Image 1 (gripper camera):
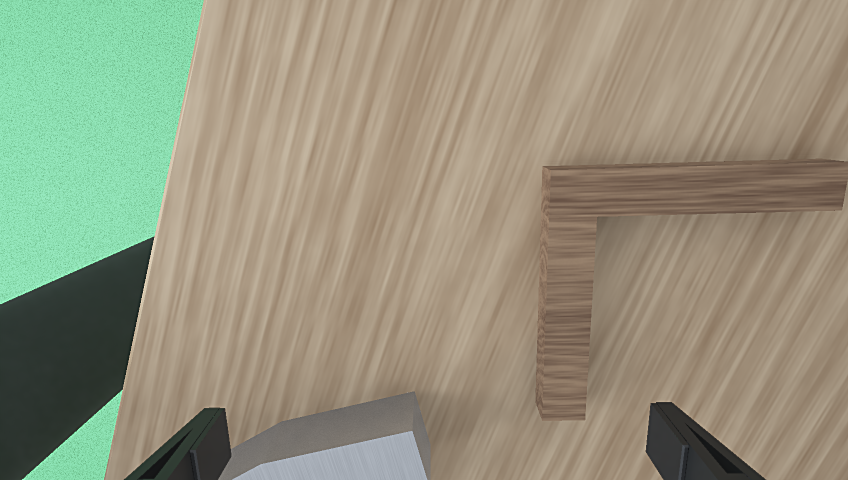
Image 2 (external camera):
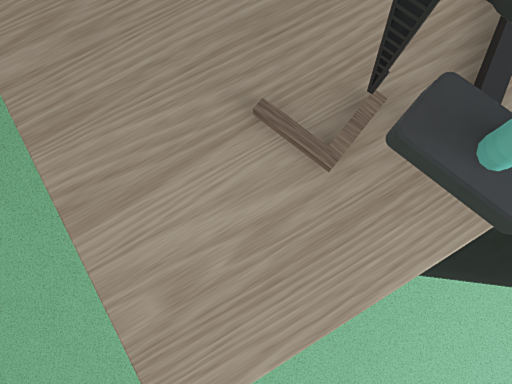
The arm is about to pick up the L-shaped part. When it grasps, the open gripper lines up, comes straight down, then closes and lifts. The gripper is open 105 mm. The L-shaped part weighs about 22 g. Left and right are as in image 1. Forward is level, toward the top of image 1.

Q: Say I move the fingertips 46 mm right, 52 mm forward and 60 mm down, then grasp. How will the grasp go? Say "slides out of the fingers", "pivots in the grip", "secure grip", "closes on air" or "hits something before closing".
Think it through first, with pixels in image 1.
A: Open fingertips: [418, 192] and [726, 186]
Their height above the table: 8 mm
Way in: a finger hits the L-shaped part at [738, 167].
Answer: hits something before closing

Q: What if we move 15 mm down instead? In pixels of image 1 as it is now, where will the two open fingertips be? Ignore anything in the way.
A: [249, 399] and [624, 394]

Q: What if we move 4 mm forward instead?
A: [227, 418] and [649, 413]

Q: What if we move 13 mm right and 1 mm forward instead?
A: [278, 427] and [699, 422]

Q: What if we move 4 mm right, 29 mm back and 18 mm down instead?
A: [273, 479] and [623, 475]

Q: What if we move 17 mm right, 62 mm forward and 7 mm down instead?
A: [286, 184] and [738, 175]

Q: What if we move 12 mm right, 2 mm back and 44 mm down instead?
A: [314, 356] and [625, 351]
